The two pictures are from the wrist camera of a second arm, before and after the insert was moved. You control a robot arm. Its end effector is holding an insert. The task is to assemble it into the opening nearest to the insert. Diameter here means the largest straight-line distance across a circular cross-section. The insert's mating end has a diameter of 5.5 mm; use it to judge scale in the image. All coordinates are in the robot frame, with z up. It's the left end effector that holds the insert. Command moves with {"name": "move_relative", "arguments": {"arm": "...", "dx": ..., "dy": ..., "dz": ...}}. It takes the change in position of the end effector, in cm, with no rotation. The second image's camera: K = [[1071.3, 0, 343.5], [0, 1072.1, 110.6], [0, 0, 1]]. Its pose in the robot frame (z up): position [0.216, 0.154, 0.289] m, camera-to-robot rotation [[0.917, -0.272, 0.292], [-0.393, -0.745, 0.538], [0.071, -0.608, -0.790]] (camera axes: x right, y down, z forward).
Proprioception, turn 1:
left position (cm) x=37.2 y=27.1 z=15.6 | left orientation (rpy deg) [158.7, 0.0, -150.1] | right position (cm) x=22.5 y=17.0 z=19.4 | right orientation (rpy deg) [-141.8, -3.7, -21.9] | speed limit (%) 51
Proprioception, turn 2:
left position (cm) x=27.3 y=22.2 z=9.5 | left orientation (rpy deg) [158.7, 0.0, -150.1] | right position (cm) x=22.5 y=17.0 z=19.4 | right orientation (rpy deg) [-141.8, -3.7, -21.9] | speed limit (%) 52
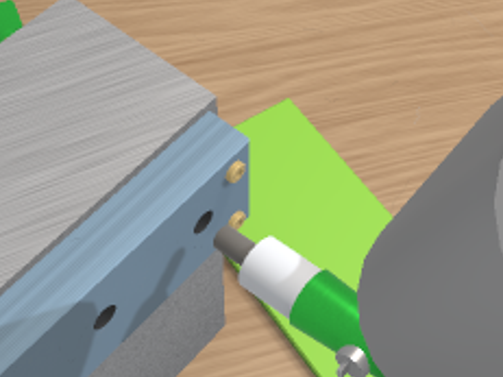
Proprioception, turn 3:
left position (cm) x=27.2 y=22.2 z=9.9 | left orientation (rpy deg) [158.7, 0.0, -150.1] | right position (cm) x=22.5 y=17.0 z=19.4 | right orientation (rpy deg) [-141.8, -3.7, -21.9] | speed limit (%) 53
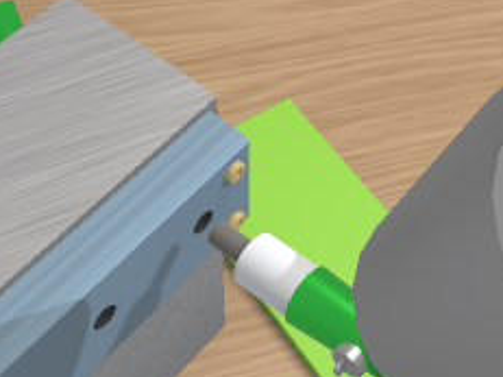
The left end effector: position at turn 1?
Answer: x=37.2 y=27.1 z=15.6

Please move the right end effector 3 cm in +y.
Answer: {"name": "move_relative", "arguments": {"arm": "right", "dx": 0.0, "dy": 3.0, "dz": 0.0}}

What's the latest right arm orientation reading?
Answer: [-141.8, -3.7, -21.9]
